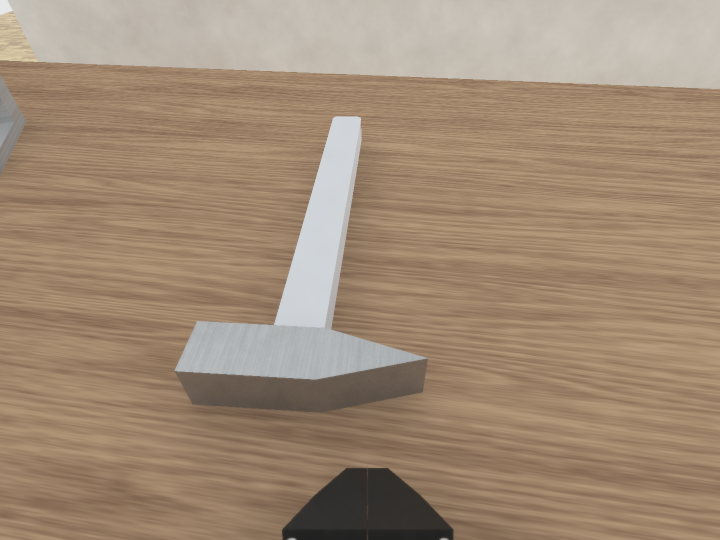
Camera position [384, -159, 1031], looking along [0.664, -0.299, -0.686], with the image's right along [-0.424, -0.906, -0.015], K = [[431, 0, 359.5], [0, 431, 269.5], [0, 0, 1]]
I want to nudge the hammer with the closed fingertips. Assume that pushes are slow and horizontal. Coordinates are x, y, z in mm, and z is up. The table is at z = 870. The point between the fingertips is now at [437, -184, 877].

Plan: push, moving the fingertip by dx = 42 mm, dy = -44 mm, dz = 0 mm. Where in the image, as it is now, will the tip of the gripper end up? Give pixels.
[415, 345]

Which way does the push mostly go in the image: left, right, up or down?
up

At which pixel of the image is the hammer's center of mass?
[293, 338]

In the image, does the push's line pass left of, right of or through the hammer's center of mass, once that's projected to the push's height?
Right of it

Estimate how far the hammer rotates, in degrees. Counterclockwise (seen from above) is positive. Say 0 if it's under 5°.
20

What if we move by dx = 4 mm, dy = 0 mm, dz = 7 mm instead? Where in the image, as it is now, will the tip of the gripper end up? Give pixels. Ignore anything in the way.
[361, 459]
